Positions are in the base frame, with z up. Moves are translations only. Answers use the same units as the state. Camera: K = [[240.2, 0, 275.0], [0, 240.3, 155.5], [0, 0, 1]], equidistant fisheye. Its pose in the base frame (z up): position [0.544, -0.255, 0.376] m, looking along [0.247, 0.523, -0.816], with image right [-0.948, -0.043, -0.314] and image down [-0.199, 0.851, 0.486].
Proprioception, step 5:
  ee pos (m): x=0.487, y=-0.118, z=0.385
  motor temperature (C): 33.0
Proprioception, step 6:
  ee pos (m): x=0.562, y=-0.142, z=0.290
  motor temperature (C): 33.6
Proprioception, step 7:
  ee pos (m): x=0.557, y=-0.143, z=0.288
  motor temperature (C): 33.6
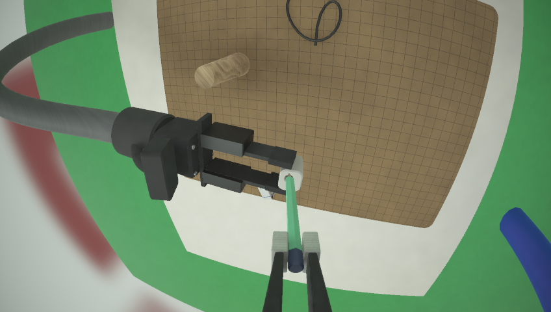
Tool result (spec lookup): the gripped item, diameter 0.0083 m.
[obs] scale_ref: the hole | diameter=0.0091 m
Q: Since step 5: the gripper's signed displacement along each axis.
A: x=0.070, y=-0.025, z=-0.097
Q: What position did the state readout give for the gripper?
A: x=0.557, y=-0.143, z=0.288
